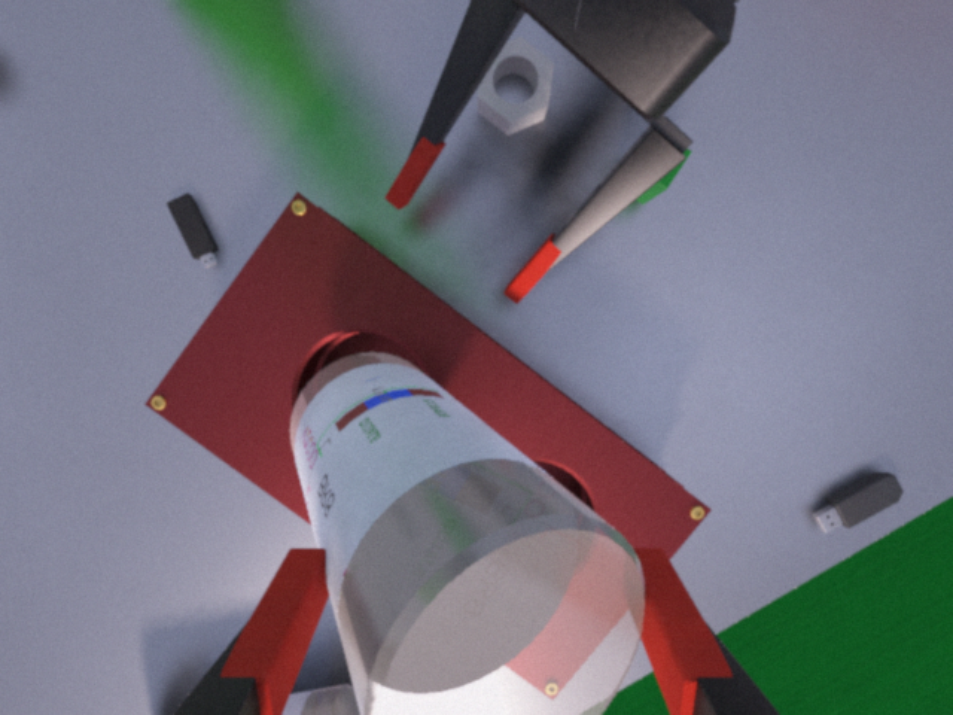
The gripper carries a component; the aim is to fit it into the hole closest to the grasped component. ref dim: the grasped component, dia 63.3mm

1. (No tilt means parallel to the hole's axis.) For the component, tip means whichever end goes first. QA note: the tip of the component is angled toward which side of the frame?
Left

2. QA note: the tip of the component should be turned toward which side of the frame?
Right

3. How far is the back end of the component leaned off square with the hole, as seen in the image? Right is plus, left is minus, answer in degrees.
25°

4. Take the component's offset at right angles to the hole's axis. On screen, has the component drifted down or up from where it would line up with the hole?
Down

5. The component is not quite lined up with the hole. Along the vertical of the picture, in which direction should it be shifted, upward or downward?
Upward

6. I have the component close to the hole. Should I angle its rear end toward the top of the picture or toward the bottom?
Top

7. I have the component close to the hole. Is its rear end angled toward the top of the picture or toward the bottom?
Bottom

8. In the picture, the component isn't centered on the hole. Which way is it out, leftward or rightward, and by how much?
Rightward, 8 mm

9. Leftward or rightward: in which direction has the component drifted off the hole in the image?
Rightward
